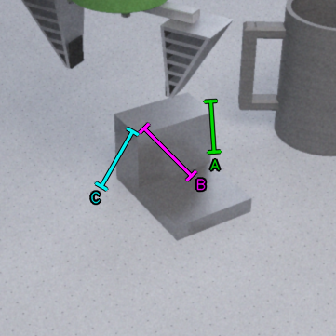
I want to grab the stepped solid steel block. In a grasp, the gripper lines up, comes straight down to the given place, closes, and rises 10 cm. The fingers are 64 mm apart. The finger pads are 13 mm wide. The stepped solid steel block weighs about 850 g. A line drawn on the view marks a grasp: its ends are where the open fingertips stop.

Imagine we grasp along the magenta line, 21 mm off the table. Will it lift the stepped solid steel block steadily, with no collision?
Yes.
